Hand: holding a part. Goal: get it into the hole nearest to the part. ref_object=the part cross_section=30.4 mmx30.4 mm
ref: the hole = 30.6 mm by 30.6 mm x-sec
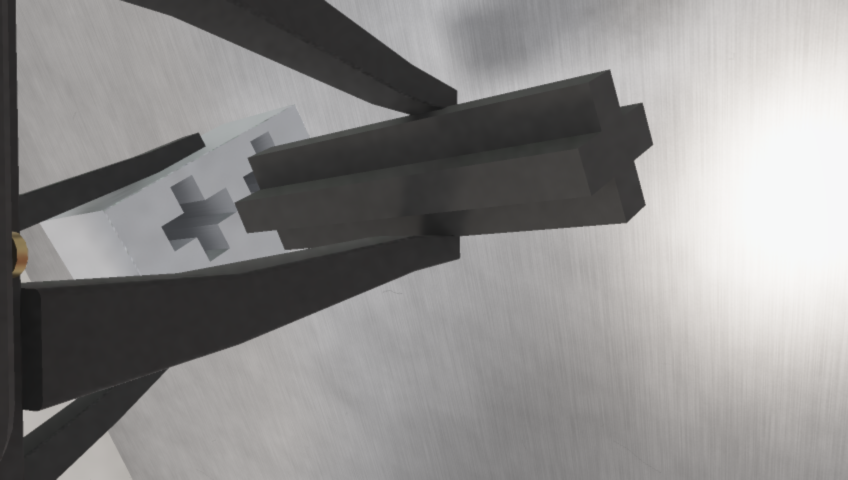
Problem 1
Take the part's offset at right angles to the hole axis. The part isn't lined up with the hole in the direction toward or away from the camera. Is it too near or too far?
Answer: Too near
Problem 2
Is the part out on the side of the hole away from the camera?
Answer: No
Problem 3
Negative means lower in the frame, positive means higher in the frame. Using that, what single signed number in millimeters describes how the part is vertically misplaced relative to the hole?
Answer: +2.8 mm
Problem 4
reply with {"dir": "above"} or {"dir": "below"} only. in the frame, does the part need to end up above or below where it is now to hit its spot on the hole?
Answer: {"dir": "below"}
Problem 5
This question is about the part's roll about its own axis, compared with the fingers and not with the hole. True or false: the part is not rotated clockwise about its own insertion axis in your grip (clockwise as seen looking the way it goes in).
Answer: True
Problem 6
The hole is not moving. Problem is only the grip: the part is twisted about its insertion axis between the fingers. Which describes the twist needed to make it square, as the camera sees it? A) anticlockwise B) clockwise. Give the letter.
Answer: B
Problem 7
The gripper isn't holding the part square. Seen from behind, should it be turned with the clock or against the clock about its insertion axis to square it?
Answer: It should be turned with the clock.
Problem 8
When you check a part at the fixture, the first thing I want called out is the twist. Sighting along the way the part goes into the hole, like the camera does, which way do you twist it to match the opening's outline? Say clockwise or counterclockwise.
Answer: counterclockwise
